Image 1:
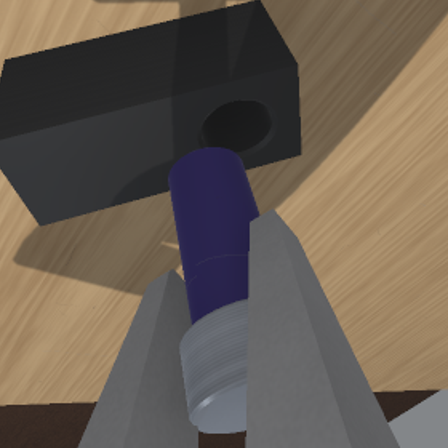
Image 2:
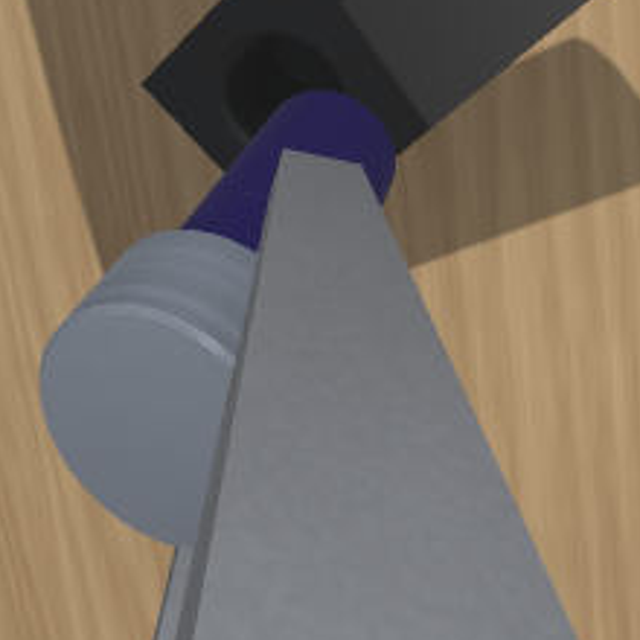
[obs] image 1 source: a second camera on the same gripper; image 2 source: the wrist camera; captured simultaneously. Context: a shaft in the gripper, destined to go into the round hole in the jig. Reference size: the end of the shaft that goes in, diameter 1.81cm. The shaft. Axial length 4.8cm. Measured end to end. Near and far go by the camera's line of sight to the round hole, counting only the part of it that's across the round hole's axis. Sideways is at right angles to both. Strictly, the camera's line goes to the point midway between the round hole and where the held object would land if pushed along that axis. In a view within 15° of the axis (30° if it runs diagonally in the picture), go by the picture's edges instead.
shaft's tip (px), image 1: (205, 170)
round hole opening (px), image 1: (238, 130)
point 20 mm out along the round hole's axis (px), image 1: (258, 187)
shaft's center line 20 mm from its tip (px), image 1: (224, 245)
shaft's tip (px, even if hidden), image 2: (331, 149)
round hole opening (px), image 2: (280, 98)
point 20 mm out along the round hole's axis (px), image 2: (229, 161)
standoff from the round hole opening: 17.4 mm
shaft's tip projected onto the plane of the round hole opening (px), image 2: (365, 94)
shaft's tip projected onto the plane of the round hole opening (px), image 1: (193, 120)
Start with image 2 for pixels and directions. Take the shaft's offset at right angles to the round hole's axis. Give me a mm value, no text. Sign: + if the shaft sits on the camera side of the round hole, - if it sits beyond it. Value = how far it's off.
10.0
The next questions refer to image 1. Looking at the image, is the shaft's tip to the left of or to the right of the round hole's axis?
left
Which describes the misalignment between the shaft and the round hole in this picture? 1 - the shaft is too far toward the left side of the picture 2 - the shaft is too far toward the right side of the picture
1
